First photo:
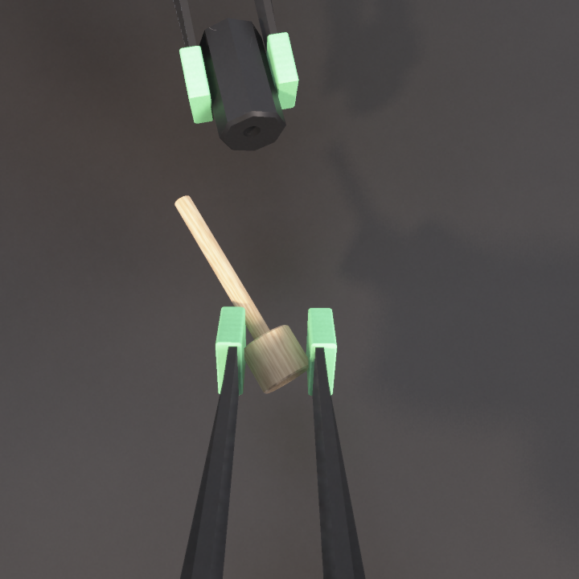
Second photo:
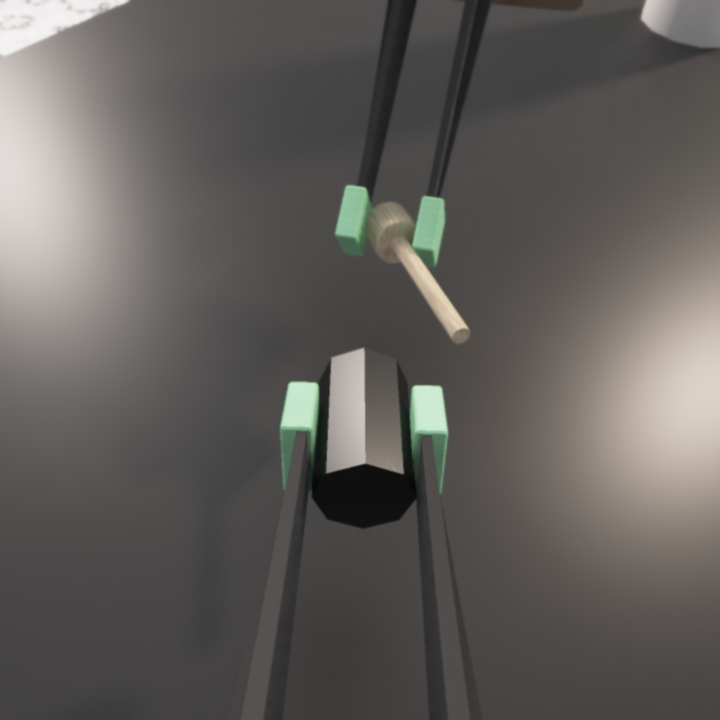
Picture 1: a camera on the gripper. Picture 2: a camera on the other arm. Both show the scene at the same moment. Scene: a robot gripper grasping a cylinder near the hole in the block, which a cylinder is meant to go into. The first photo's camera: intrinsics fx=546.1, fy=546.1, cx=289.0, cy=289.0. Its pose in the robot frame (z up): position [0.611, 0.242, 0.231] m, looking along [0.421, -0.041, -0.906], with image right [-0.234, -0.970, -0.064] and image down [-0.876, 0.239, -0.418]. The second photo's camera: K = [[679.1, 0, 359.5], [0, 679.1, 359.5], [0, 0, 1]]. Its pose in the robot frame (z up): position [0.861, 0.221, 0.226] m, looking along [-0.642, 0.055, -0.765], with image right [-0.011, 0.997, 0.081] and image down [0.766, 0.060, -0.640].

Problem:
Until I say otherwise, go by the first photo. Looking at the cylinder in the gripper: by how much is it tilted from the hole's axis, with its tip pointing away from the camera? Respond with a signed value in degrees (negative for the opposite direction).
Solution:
-1.0

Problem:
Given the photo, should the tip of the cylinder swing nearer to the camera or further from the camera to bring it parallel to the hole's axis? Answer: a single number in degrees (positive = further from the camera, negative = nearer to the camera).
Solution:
+1.0

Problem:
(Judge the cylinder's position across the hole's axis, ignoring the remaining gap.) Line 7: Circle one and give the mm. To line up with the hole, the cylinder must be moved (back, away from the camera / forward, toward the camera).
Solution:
Forward, toward the camera, 1.5 mm

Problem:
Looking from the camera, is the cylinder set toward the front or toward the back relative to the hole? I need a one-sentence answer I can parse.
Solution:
It is set toward the back.

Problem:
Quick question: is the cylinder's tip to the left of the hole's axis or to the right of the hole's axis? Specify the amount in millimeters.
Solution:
Left, 28.9 mm

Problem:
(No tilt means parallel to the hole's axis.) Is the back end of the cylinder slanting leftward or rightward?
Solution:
It slants rightward.

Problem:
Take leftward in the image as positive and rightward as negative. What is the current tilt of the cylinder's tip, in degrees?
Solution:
17.0°

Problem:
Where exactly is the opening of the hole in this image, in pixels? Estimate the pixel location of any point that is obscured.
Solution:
(251, 131)

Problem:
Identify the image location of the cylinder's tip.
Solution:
(182, 201)

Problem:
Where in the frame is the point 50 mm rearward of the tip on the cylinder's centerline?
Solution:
(255, 324)

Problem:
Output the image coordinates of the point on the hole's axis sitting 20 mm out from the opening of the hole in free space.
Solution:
(264, 181)

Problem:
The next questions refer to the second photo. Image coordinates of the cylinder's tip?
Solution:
(461, 336)

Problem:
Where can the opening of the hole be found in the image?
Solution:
(365, 373)

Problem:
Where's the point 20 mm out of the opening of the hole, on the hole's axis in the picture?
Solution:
(365, 328)

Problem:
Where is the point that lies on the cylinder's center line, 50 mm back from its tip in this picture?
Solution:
(404, 251)

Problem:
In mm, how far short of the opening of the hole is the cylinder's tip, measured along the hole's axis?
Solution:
19.9 mm

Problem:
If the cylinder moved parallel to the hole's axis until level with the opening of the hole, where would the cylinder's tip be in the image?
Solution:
(469, 381)

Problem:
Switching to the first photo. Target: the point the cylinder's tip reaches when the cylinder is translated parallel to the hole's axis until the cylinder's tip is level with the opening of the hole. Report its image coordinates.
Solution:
(172, 151)

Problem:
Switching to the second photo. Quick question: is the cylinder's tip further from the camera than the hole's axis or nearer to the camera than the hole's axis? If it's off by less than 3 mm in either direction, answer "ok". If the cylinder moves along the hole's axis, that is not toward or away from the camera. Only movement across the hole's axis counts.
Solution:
Further

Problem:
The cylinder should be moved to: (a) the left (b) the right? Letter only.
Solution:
a
